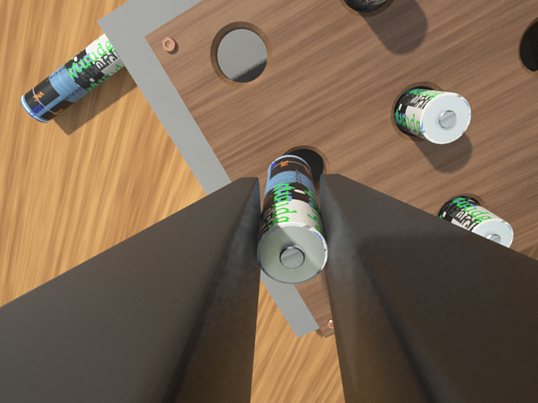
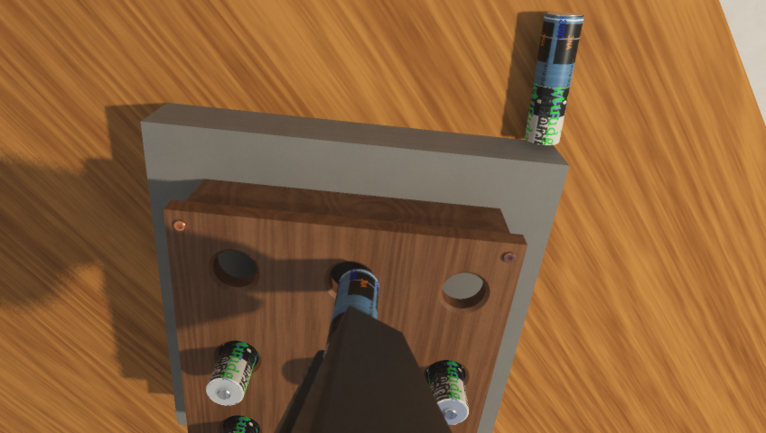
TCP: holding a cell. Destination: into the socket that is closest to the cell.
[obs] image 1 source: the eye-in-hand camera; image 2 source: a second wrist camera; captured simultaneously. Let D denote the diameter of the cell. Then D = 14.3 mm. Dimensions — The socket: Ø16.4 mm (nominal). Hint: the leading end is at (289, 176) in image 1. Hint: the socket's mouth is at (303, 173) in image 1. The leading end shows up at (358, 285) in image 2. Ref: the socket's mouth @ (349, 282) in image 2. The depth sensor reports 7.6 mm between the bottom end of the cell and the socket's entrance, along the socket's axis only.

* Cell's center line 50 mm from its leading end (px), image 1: (292, 255)
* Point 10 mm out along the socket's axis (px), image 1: (306, 181)
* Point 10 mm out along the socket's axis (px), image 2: (347, 298)
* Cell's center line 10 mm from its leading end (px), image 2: (356, 301)
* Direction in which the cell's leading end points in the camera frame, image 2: [0.03, -0.40, 0.92]
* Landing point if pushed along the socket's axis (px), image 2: (360, 273)
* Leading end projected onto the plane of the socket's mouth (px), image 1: (287, 170)
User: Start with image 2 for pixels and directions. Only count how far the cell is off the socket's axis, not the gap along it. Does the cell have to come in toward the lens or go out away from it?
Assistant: out
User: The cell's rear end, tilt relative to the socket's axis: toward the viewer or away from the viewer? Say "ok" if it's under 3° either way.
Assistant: Toward
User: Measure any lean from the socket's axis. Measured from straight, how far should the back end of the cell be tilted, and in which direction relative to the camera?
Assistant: 4.1°, away from the camera
